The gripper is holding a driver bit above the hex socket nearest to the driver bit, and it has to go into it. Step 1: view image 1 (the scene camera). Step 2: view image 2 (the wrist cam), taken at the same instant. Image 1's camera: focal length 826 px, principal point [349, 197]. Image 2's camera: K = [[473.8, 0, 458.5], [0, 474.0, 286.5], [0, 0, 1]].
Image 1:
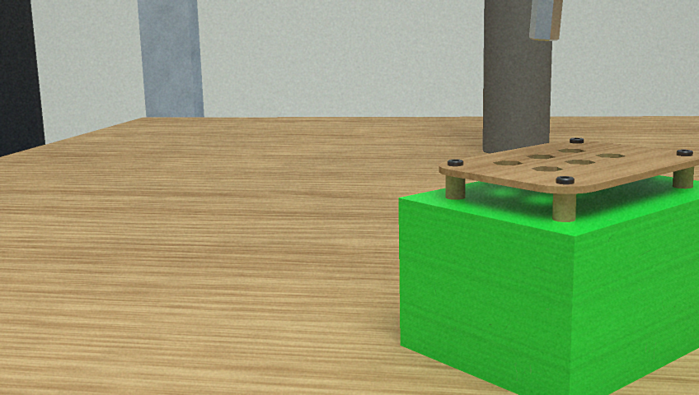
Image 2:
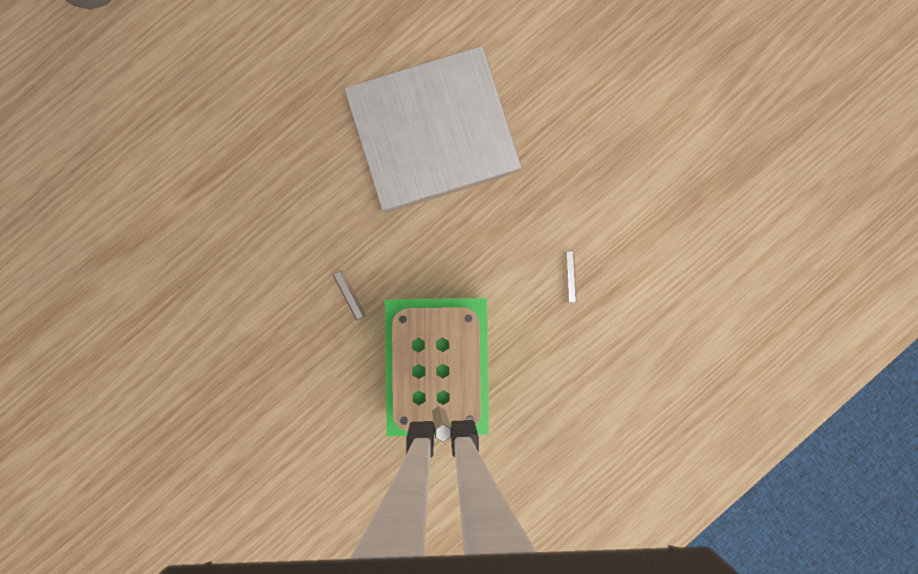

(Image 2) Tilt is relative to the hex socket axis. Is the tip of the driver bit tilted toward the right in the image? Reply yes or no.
no
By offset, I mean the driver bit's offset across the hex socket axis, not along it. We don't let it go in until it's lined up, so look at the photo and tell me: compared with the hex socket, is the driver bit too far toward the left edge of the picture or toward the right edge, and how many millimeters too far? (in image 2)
Toward the left edge, 1.2 mm
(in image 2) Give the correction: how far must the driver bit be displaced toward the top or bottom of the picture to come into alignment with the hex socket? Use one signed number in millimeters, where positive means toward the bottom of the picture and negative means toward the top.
-1.0 mm
